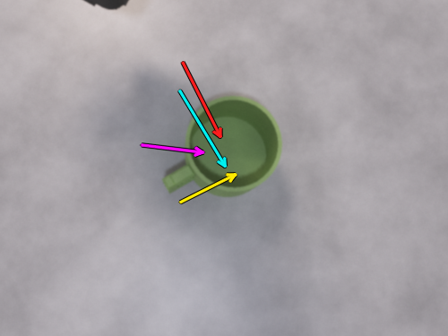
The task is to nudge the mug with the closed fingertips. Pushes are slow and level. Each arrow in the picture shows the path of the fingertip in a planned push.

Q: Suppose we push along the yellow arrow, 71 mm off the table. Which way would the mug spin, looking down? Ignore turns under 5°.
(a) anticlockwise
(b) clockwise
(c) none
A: a
